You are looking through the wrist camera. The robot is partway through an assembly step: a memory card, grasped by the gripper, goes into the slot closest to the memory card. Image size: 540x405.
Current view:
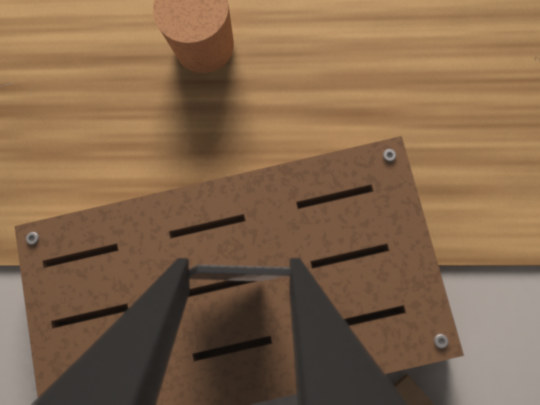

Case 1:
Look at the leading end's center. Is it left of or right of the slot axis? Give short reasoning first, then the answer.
Leading end at [222, 276], slot at [219, 286]
Gap along the axis ≈ 5.3 mm
Pushed straight in, it lands at [225, 278]
Its miss has a component of 5.7 px right
Scale that way ≈ 3.23 px/mm
Offset = 5.7 / 3.23 = 1.8 mm
So: Right

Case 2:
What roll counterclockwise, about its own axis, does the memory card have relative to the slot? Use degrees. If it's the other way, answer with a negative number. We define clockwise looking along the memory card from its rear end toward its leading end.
-13

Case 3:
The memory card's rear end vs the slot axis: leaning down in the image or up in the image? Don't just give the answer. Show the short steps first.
Leading end at [222, 276]
30 mm back along its center line: [243, 270]
If it were straight, that would be at [206, 266]
The difference has a component of 4.2 px down in the image
At about 3.96 px/mm, that's 4.2 / 3.96 = 1.1 mm
Its rear end leans asin(1.1 / 30) = 2° that way, so its leading end points up in the image
So: Down

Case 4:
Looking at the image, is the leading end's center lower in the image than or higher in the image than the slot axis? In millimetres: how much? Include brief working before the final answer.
Leading end at [222, 276], slot at [219, 286]
Gap along the axis ≈ 5.3 mm
Pushed straight in, it lands at [225, 278]
Its miss has a component of 7.9 px up in the image
Scale that way ≈ 3.27 px/mm
Offset = 7.9 / 3.27 = 2.4 mm
So: Higher, 2.4 mm

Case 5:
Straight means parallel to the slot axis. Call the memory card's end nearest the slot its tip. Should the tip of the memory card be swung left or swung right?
It should be swung right.

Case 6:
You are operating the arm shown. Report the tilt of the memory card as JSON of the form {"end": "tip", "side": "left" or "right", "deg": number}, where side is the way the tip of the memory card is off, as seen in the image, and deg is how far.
{"end": "tip", "side": "left", "deg": 18}
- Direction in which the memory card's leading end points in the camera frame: [-0.25, 0.17, 0.95]
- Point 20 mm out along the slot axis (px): [209, 280]
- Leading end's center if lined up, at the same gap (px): [216, 284]
